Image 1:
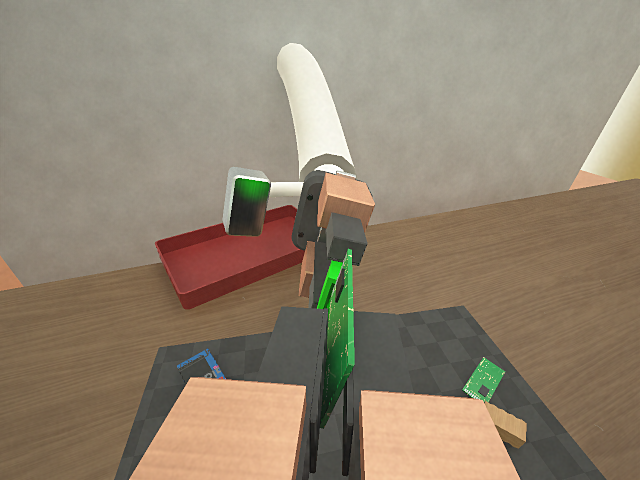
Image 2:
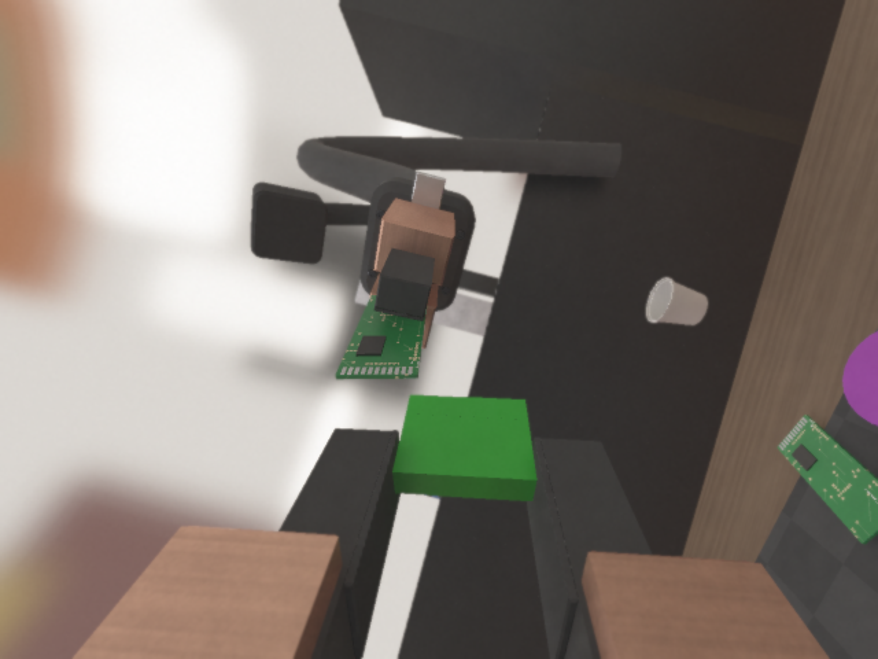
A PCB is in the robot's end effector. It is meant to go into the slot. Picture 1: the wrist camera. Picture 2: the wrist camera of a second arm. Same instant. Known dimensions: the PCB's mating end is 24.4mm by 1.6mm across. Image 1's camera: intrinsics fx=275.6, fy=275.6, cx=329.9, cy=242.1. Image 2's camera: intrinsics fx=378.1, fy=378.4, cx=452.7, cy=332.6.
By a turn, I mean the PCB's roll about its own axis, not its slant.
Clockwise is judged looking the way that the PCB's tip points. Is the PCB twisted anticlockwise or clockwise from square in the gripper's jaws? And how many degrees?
clockwise, 15°
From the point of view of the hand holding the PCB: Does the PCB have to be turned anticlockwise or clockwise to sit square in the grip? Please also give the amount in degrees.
anticlockwise, 15°
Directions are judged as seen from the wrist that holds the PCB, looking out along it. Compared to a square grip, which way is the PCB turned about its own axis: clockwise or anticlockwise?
clockwise
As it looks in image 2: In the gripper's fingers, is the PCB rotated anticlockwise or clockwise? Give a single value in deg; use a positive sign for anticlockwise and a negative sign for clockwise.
+15
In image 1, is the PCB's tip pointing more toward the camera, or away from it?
away
